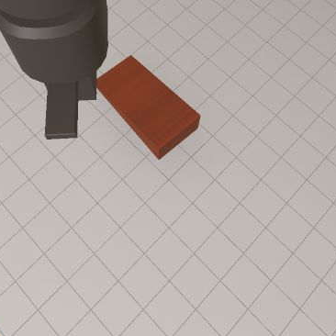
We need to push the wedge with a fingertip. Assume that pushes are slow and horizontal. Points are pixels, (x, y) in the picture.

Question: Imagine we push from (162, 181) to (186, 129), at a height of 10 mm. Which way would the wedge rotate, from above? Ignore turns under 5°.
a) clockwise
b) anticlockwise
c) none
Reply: b

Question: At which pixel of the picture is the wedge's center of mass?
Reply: (152, 110)

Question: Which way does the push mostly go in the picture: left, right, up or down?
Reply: up
